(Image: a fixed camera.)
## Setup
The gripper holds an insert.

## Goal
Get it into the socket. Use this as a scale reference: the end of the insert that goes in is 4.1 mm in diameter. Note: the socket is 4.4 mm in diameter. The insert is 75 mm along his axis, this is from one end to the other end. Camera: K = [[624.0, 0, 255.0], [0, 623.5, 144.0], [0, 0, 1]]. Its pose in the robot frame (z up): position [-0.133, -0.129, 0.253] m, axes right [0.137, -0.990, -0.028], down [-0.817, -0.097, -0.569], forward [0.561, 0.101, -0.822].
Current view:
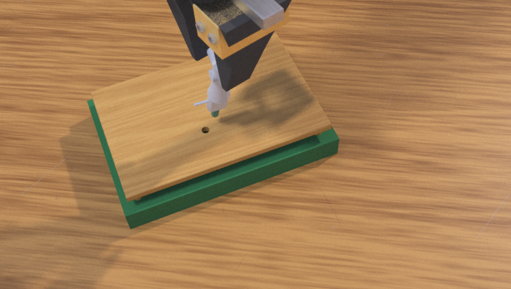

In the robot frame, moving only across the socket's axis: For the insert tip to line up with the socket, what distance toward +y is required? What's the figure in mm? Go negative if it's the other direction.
4.8
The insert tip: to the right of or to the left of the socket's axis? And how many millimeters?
6.2 mm right
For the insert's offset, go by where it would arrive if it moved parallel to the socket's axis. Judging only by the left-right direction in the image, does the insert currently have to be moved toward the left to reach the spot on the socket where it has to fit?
Yes
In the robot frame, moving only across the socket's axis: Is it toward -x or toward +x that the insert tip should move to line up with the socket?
-x
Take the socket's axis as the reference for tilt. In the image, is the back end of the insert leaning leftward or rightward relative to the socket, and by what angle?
Rightward, 8°
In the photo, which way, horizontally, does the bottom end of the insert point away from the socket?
Left
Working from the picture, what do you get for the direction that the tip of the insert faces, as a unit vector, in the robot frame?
[0.19, 0.19, -0.96]
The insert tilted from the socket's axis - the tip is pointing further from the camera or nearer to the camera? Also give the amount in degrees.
14° further
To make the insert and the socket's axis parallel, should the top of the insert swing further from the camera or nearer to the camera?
further
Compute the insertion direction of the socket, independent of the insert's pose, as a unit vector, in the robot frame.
[0.00, 0.00, -1.00]
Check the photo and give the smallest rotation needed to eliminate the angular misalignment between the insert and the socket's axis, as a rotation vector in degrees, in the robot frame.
[-11, 11, 0]
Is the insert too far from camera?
Yes
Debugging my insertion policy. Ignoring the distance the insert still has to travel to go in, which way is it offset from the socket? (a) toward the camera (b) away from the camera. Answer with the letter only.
b
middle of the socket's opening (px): (205, 130)
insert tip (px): (214, 113)
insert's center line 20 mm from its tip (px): (217, 97)
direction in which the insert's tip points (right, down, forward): [-0.14, 0.38, 0.92]
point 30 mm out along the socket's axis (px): (199, 94)
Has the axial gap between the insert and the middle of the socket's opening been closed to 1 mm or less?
no
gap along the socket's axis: 7.9 mm
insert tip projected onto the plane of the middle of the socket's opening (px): (215, 122)
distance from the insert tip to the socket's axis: 7.3 mm
